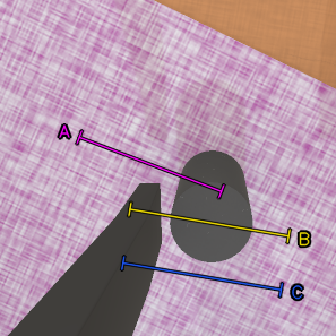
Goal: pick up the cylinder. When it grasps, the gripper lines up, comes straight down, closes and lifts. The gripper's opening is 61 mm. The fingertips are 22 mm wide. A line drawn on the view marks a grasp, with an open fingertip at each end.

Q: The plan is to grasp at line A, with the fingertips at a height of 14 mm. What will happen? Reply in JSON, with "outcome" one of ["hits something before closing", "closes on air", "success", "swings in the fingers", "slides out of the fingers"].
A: {"outcome": "hits something before closing"}
